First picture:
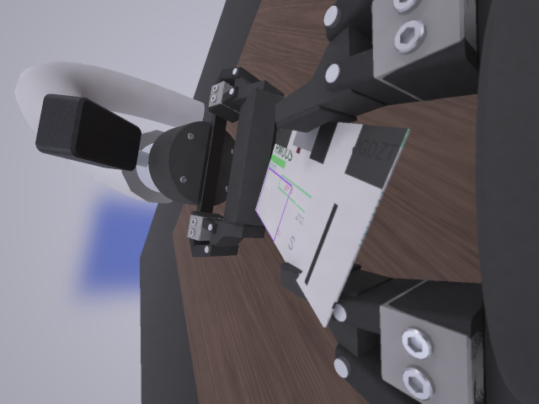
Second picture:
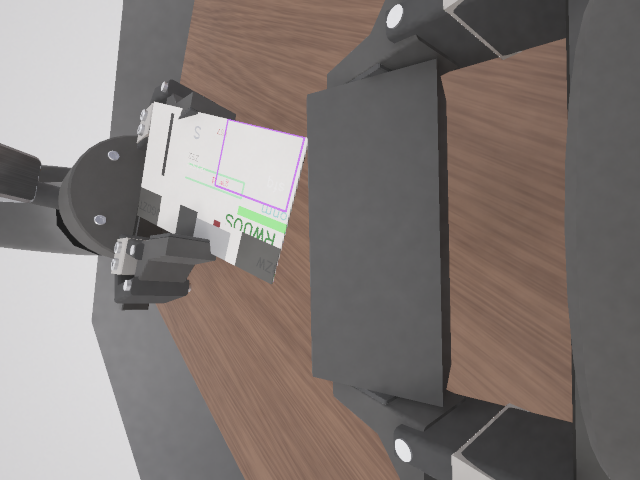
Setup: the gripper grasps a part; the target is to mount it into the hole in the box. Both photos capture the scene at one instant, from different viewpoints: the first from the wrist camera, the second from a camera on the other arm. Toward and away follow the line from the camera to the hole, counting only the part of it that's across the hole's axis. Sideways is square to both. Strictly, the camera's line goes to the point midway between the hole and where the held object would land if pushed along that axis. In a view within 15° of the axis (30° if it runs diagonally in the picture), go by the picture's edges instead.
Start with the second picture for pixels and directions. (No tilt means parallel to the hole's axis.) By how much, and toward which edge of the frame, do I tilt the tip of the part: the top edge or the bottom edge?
20° toward the top edge

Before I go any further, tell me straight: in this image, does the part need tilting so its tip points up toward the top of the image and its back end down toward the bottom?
Yes

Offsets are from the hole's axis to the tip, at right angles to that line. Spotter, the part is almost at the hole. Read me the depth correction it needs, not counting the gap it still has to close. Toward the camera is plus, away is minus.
-5.6 mm

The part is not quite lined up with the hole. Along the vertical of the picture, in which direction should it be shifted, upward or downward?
Downward
